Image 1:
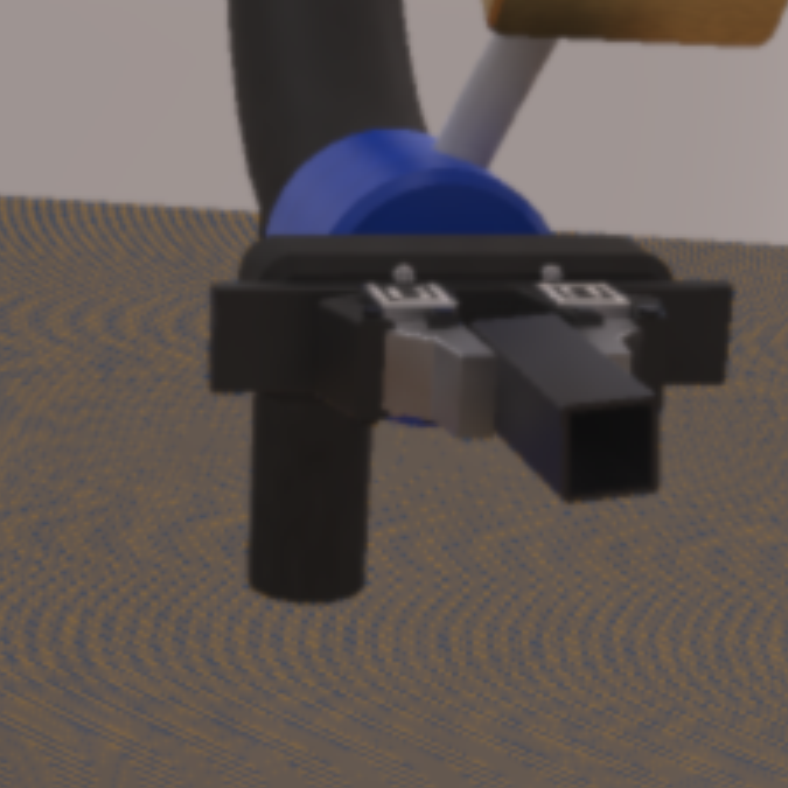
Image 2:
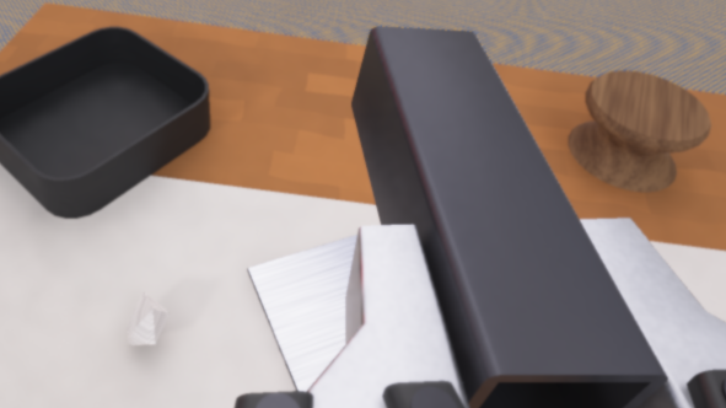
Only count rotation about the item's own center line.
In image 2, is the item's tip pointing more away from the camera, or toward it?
Away

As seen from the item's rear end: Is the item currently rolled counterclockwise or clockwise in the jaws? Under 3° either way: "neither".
Clockwise
